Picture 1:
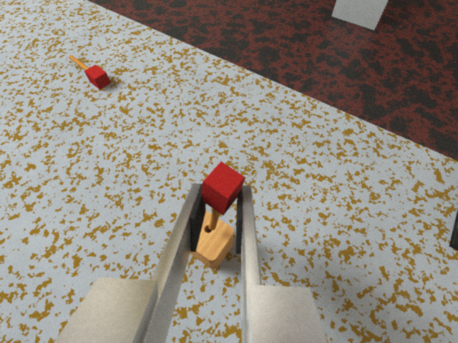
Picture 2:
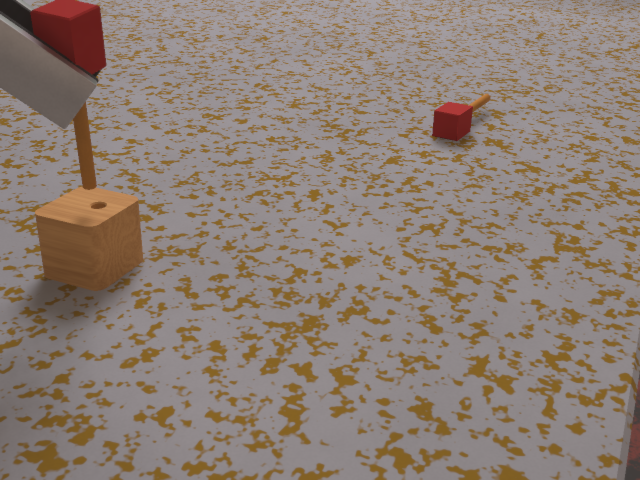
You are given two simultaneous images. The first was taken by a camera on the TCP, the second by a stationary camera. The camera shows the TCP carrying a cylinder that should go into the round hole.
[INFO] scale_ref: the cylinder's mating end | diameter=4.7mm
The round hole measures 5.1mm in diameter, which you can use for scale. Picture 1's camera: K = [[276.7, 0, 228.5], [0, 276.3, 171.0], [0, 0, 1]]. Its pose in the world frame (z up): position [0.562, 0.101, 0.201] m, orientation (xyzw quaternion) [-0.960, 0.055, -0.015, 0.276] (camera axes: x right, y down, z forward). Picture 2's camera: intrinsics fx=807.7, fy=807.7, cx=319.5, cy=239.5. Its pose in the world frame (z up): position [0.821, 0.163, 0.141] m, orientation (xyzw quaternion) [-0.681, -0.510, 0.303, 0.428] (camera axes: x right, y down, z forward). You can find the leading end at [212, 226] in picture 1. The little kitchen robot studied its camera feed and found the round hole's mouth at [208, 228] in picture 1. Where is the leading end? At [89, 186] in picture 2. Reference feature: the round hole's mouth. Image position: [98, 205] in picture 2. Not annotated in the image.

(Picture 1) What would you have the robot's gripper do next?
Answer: Swing the cylinder's top 8 deg to the left, pivoting on its leading end. Shift the cylinder 2.6 mm to the left and 2.3 mm away from the viewer. Then push it straight in.
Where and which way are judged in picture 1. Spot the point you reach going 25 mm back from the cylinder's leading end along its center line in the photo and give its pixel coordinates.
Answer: [216, 211]
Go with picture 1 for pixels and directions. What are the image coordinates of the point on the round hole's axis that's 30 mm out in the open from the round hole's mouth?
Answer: [205, 210]
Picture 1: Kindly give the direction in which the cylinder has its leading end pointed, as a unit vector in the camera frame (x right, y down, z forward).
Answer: [-0.14, 0.52, 0.84]
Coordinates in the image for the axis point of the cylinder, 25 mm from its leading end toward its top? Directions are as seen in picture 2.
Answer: [80, 119]
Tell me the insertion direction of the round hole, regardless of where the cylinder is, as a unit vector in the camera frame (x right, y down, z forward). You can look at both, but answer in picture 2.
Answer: [-0.02, 0.89, 0.45]
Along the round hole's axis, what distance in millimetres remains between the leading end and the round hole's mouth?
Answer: 8.5 mm
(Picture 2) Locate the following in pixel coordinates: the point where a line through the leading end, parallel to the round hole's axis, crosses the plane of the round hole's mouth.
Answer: [92, 209]
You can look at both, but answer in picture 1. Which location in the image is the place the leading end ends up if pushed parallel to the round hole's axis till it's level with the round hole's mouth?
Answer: [212, 231]
